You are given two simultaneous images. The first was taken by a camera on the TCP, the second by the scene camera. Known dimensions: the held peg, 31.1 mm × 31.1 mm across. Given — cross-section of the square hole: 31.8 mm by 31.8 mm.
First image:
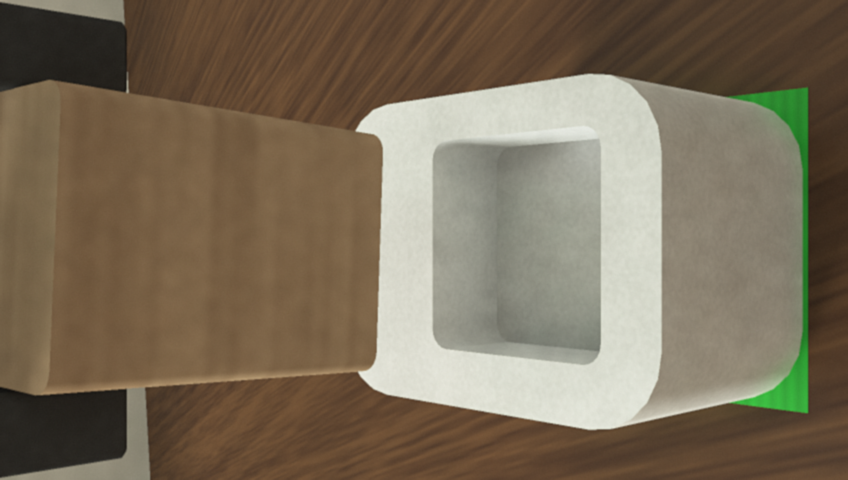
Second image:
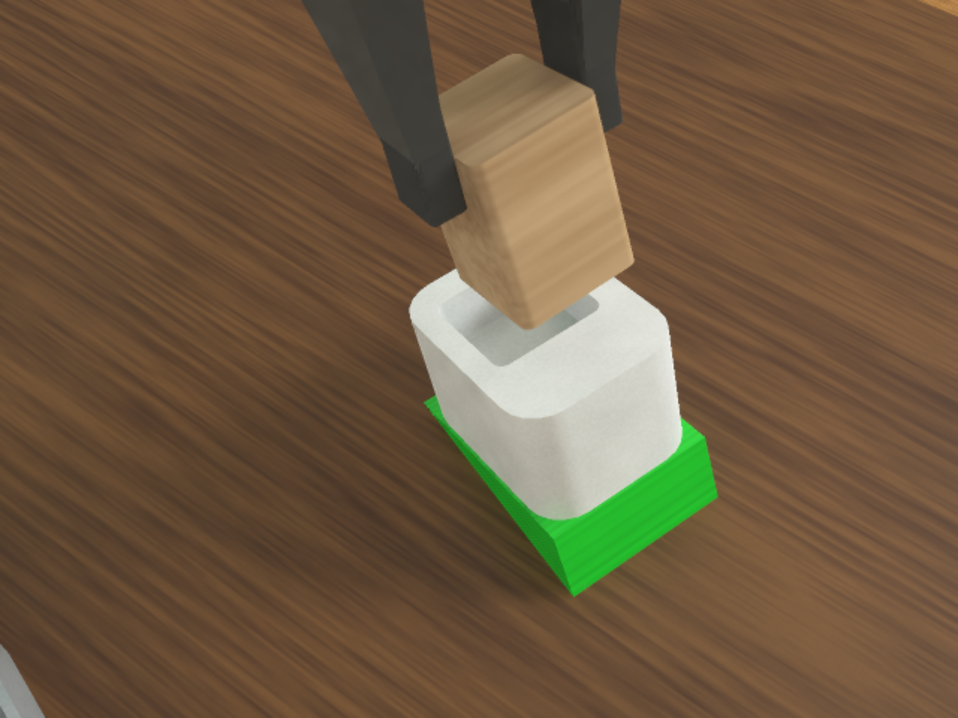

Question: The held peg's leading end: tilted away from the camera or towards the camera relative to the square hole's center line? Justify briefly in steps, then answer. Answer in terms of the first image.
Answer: If it were straight, the held peg would be seen about 54° from end-on
It's seen about 51° from end-on
Its back end leans 54 - 51 = 3° towards the camera, so its leading end points away from the camera
So: away

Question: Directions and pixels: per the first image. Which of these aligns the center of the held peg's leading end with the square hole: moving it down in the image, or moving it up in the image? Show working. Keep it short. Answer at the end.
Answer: Leading end at [302, 251], square hole at [509, 245]
Gap along the axis ≈ 23.1 mm
Pushed straight in, it lands at [423, 250]
Its miss has a component of 4.2 px down in the image
Scale that way ≈ 6.7 px/mm
Offset = 4.2 / 6.7 = 0.6 mm
So: up

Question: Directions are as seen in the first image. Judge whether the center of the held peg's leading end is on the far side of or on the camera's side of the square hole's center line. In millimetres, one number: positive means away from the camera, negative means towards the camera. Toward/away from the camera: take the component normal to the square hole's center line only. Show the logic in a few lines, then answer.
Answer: The first image: leading end at [302, 251], square hole at [509, 245]
The second image: leading end at [544, 268], square hole at [516, 307]
Let g be the gap along the axis, d the offset away from the first image's camera, and s the offset downward in the first image
s ≈ 0.6 mm
In the first image it looks 28.8 mm out along the axis: 0.66 g + 0.75 d = 28.8
In the second image it looks 7.2 mm out along the axis: 0.76 g - 0.59 d + 0.28 s = 7.2
Solving: g = 23.2 mm, d = 18.0 mm
So: 18.0

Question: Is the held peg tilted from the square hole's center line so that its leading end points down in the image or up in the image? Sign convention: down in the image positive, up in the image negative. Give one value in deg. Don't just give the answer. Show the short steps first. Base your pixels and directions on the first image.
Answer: Leading end at [302, 251]
30 mm back along its center line: [104, 242]
If it were straight, that would be at [97, 253]
The difference has a component of 10.8 px up in the image
At about 8.46 px/mm, that's 10.8 / 8.46 = 1.3 mm
Its back end leans asin(1.3 / 30) = 2° that way, so its leading end points down in the image
So: 2
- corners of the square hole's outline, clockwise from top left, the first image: [432, 141], [600, 124], [600, 367], [432, 347]
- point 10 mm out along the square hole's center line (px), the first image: [460, 245]
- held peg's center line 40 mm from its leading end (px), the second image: [499, 121]
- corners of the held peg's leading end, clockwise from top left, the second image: [455, 275], [559, 209], [638, 260], [527, 333]
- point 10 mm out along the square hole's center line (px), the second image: [509, 277]
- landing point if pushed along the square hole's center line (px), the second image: [560, 340]
